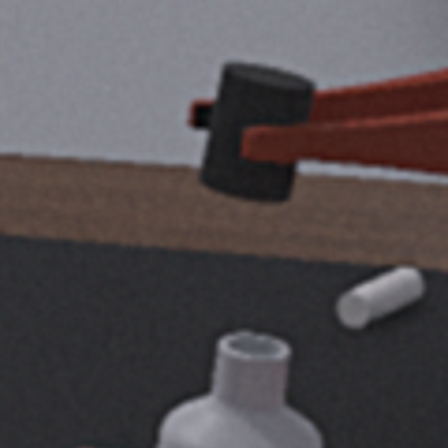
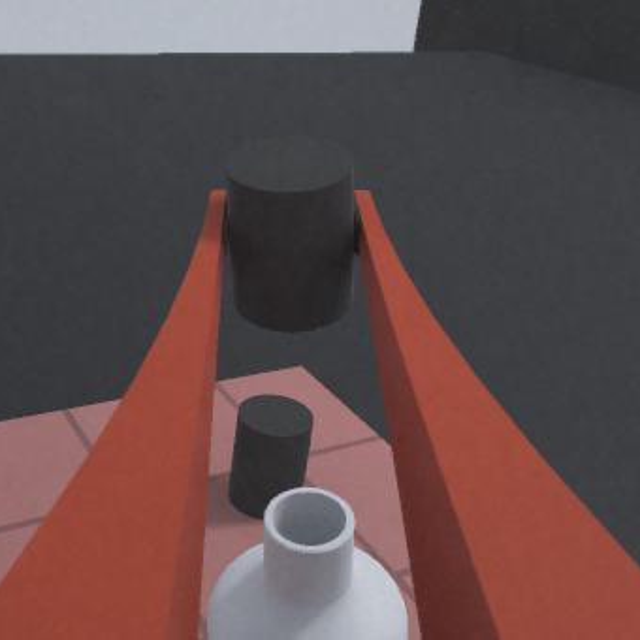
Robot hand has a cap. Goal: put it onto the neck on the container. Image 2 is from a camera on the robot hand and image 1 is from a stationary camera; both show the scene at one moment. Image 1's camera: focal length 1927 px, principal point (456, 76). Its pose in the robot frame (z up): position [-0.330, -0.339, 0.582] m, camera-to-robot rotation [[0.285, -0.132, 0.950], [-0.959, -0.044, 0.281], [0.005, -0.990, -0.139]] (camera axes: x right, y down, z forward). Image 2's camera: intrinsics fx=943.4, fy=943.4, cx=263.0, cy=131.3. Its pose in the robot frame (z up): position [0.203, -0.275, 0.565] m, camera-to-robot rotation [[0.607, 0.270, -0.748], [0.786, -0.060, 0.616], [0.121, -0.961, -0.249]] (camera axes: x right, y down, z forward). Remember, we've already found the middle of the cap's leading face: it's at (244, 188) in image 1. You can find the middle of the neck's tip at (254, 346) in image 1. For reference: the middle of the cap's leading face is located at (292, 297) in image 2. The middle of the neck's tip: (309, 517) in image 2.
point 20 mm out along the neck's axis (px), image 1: (265, 268)
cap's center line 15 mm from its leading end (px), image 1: (258, 128)
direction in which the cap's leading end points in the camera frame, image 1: [-0.23, 0.96, 0.16]
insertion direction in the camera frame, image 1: [-0.15, 0.97, 0.18]
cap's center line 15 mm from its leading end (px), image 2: (291, 227)
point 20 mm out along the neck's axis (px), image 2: (310, 429)
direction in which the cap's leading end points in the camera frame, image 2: [0.03, 0.91, 0.41]
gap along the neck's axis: 41.2 mm
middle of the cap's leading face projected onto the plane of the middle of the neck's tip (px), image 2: (290, 478)
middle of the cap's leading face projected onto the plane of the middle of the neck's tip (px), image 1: (221, 354)
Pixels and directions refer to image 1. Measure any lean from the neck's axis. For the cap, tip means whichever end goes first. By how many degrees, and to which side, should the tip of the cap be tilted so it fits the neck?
5° to the right
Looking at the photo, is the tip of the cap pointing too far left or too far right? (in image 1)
It's pointing too far left.
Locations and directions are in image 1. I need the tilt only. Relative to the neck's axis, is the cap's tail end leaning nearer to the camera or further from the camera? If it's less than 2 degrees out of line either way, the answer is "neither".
neither
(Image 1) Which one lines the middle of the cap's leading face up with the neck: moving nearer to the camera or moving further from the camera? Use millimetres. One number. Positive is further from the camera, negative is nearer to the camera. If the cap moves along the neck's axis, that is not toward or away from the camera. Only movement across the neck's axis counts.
8.5
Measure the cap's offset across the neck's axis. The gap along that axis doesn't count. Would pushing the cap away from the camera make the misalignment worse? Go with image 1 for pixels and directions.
No
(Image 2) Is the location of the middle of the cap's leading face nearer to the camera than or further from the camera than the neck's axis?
further
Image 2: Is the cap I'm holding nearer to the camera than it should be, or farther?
It's farther than it should be.
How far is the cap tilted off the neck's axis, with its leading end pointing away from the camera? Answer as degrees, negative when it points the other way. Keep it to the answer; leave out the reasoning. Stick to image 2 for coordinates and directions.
4
